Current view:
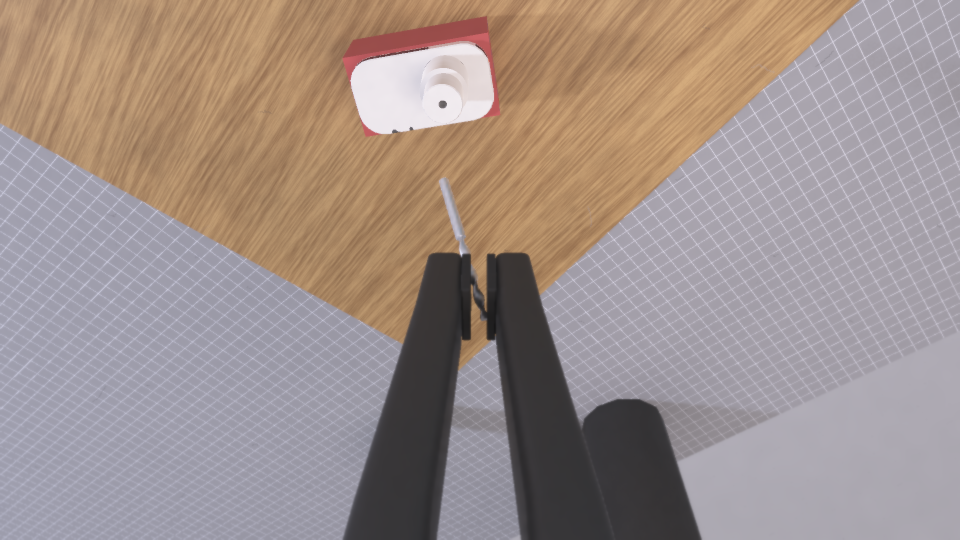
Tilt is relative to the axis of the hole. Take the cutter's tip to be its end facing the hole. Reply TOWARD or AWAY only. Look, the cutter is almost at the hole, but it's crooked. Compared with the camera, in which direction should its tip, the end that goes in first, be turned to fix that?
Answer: AWAY
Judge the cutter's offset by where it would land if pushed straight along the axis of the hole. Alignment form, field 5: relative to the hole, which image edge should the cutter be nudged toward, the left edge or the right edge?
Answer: Left edge
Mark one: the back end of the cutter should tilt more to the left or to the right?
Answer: left
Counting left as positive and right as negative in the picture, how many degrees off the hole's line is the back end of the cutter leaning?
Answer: -18°
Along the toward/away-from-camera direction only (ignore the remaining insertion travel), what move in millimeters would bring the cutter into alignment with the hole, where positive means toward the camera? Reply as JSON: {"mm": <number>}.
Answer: {"mm": 3.0}
